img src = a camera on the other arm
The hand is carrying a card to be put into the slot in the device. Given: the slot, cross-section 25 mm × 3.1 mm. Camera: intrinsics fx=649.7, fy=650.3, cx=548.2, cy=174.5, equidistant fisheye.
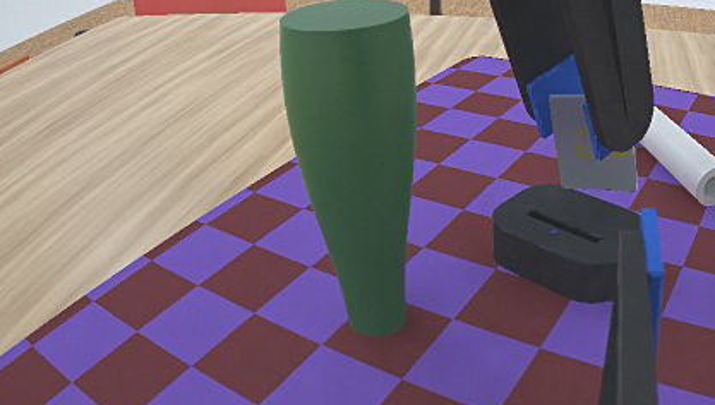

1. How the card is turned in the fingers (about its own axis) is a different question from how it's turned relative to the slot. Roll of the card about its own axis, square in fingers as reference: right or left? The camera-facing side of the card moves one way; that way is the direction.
Right
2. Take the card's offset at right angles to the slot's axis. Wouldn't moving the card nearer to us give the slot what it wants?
Yes
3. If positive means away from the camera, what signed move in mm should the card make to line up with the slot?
-15 mm
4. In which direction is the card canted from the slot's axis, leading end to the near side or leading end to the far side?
Far side
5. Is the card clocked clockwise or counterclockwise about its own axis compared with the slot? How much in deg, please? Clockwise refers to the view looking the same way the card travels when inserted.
Counterclockwise, 20.2 degrees
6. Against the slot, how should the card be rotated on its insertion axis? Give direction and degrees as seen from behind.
Clockwise 20.2°
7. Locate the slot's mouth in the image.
(563, 225)
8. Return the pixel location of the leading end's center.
(599, 188)
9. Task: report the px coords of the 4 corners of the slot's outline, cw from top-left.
(527, 213), (533, 209), (602, 237), (596, 242)
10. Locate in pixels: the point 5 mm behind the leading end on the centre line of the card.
(597, 174)
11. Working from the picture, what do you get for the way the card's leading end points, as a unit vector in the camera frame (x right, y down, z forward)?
[0.13, 0.85, 0.52]
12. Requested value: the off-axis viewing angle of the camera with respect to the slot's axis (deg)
57.6 degrees
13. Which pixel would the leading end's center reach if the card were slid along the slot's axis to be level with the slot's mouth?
(598, 202)
